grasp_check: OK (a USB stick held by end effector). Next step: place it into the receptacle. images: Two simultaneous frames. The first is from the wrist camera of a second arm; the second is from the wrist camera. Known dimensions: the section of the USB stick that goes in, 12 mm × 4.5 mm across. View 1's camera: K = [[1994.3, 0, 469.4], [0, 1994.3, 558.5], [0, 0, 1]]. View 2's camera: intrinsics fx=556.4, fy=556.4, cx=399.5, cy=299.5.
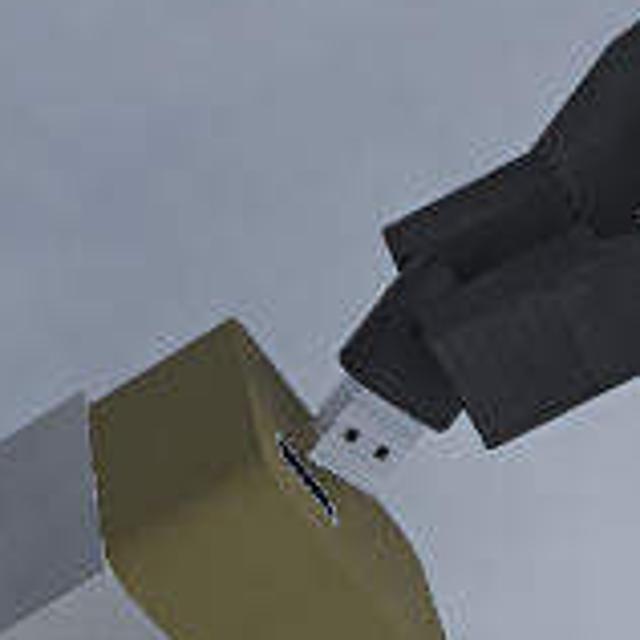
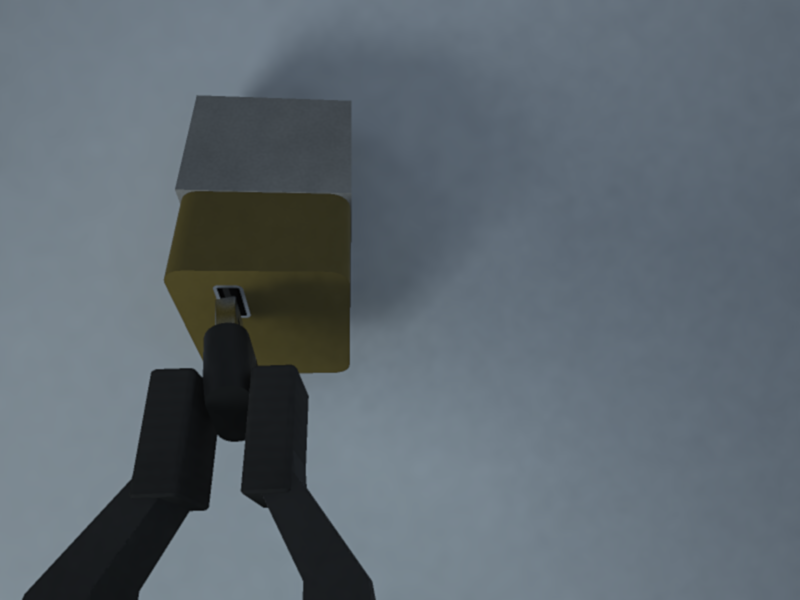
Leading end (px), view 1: [333, 470]
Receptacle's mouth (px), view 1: [306, 479]
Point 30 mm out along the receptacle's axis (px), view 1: [507, 358]
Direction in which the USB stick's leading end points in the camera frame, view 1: [-0.61, 0.77, 0.19]
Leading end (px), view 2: [230, 316]
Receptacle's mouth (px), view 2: [232, 302]
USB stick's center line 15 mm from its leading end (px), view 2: [232, 361]
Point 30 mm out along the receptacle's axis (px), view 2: [215, 424]
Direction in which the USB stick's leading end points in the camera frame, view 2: [-0.24, -0.62, 0.75]
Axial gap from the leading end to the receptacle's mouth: 3.5 mm
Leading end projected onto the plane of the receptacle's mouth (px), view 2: [232, 304]
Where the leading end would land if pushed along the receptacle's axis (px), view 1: [310, 484]
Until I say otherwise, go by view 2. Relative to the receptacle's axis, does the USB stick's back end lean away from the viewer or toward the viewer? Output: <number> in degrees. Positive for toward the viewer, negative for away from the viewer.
+20
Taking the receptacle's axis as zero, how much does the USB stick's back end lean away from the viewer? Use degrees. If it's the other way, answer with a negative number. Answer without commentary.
-20
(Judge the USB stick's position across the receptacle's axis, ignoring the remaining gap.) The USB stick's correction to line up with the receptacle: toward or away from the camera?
Toward
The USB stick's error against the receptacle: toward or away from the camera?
Away
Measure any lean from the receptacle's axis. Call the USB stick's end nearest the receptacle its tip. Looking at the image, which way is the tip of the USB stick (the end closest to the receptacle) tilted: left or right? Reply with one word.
left
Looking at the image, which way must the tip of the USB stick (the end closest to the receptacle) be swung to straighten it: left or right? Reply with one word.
right
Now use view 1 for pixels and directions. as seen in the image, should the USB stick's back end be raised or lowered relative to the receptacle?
it should be lowered.
